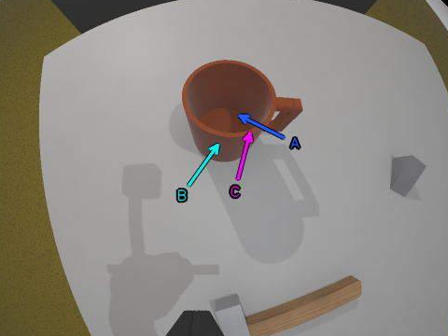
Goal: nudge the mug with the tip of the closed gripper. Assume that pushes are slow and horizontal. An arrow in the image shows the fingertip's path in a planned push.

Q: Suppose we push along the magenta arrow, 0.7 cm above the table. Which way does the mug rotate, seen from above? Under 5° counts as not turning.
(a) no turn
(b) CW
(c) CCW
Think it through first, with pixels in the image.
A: The push goes from (238, 178) to (249, 133).
In the image, it goes mostly up.
The center of mass is at (232, 119). Projected to the push's height, it's at (229, 131).
The push's line passes right of the center of mass.
Pushing up, right of the center of mass, turns it counterclockwise.
Answer: c
